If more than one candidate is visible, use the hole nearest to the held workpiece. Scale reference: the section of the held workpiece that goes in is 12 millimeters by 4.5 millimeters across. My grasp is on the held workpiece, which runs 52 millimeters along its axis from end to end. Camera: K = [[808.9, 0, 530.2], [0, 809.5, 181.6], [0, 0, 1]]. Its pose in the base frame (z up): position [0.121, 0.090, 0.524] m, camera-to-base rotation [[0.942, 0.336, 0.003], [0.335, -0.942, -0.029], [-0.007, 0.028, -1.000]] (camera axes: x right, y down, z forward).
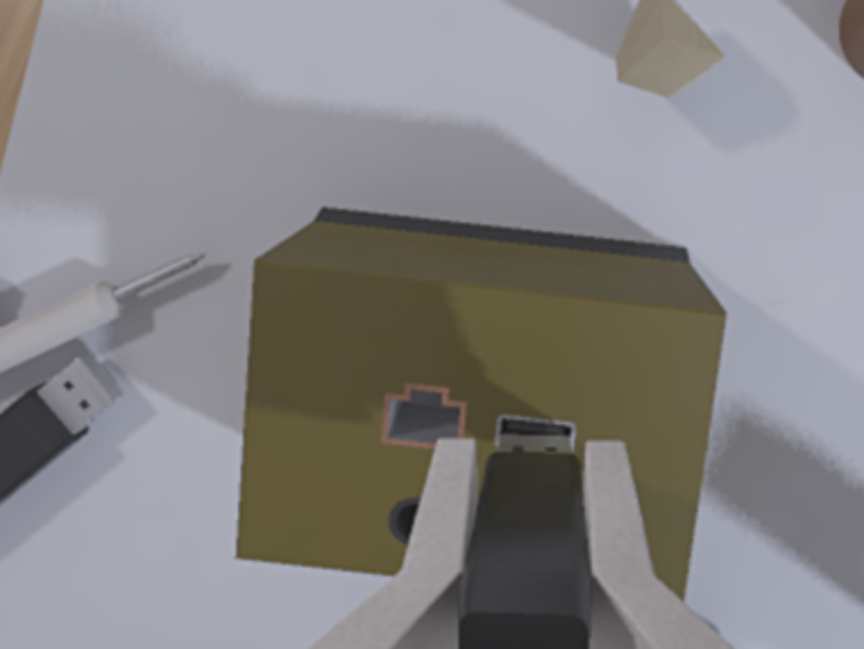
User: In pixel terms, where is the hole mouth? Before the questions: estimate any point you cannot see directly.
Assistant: [535, 435]

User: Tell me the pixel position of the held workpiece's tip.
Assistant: [535, 447]

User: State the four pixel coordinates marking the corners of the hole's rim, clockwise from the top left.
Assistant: [500, 417], [572, 425], [569, 452], [497, 444]

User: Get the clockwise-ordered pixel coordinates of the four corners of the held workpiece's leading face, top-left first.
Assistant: [499, 434], [570, 435], [570, 461], [499, 459]

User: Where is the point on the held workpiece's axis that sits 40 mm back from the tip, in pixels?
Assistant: [526, 588]

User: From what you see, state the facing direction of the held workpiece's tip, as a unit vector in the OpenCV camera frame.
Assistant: [0.03, -0.09, 1.00]

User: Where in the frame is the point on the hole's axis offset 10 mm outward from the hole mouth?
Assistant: [534, 463]

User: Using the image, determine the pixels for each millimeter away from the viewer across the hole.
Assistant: 5.5

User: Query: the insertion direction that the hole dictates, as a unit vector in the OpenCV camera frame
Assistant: [0.02, -0.14, 0.99]

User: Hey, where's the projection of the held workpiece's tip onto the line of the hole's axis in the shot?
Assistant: [535, 442]

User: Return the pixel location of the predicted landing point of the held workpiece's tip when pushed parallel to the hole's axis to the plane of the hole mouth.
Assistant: [535, 440]

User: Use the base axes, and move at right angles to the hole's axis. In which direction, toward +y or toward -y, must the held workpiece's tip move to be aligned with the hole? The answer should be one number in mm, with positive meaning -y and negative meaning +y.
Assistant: -0.9

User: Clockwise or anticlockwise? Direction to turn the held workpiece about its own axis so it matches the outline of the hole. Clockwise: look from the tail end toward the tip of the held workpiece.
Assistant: Clockwise

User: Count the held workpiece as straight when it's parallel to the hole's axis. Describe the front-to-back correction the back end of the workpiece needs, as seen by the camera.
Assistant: Leaning away from the camera

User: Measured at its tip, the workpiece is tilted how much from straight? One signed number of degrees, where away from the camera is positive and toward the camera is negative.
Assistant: +3°

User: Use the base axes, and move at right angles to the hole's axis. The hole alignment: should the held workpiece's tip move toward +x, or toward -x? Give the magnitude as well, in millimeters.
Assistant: -x, 0.3 mm

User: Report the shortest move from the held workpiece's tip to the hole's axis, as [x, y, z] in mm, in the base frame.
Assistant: [-0.3, 0.9, 0.1]

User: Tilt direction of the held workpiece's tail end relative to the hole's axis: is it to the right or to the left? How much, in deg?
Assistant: Left, 1°

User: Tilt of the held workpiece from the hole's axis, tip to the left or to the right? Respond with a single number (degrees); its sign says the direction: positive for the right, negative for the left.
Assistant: 1

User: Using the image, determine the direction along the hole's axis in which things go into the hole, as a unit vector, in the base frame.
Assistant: [-0.03, 0.11, -0.99]

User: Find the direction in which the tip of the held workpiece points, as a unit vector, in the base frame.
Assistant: [0.00, 0.07, -1.00]
